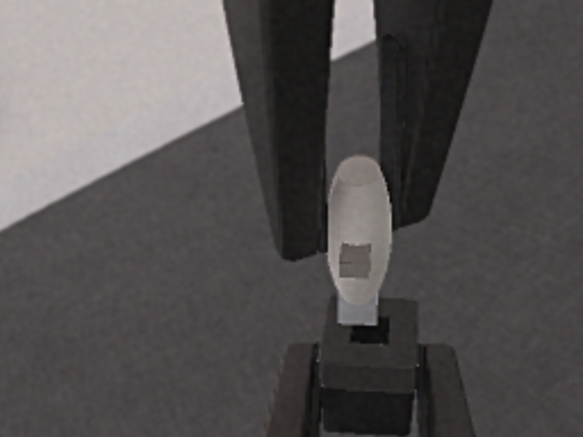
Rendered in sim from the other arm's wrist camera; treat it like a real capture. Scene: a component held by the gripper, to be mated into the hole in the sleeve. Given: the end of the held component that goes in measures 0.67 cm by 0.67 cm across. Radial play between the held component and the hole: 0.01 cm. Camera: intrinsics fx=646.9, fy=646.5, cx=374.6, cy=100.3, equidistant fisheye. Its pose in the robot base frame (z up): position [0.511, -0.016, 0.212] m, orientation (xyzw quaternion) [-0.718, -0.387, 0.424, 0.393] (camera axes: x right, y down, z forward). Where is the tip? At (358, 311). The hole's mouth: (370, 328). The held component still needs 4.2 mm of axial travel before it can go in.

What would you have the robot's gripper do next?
Move the component 2.2 mm right. Then slide it straight in.
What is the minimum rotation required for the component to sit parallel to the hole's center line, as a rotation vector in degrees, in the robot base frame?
[0, 0, 0]
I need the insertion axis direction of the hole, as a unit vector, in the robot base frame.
[-0.24, -0.25, -0.94]
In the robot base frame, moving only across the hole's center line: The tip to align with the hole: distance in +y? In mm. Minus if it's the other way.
1.8
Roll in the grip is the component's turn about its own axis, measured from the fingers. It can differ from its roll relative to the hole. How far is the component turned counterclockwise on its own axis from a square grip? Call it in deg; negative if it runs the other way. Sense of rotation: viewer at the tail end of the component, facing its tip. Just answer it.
-30.0
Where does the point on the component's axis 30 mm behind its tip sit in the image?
(358, 178)
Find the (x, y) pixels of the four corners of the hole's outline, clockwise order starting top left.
(353, 314), (389, 316), (388, 343), (350, 341)
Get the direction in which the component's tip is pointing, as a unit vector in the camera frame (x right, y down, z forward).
[-0.02, 0.88, 0.47]
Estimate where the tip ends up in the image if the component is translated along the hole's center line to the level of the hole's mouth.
(358, 327)
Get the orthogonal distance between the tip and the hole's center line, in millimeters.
2.2 mm
